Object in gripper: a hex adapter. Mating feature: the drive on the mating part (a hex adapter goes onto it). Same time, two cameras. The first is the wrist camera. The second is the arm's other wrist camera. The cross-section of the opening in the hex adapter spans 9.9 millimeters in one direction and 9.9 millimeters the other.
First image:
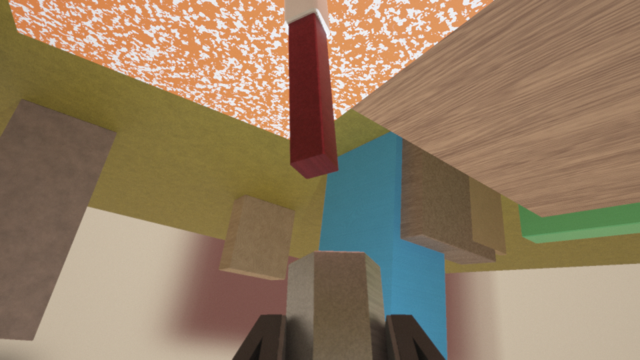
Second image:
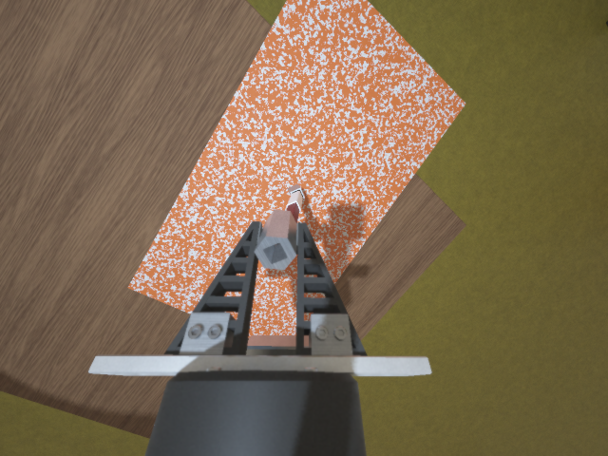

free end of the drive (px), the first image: [314, 167]
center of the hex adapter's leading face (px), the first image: [334, 264]
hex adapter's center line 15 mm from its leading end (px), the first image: [336, 332]
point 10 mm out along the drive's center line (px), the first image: [316, 203]
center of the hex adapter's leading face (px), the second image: [281, 222]
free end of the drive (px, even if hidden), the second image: [289, 223]
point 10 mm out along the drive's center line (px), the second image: [288, 227]
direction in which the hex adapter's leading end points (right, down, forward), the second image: [-0.02, -0.40, 0.92]
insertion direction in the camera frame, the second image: [0.03, -0.33, 0.94]
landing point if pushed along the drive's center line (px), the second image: [285, 214]
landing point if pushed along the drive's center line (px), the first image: [328, 180]
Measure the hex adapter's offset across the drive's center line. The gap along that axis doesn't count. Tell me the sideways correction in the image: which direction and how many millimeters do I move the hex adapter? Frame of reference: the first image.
Left, 3 mm
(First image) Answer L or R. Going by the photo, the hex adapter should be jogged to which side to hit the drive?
L
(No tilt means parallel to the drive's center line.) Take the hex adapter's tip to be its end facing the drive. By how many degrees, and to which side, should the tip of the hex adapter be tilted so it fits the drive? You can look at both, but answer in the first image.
3° to the left
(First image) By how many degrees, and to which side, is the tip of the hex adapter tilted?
3° to the right
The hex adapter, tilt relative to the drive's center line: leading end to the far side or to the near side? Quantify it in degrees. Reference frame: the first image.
far side, 4 degrees
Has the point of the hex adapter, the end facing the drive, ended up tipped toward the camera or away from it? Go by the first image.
Away from it
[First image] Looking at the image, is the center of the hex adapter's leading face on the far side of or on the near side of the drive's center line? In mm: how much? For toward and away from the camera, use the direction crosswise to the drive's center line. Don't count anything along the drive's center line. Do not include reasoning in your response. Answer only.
far side, 8 mm
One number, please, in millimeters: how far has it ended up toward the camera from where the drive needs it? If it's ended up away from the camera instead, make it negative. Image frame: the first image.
-8 mm
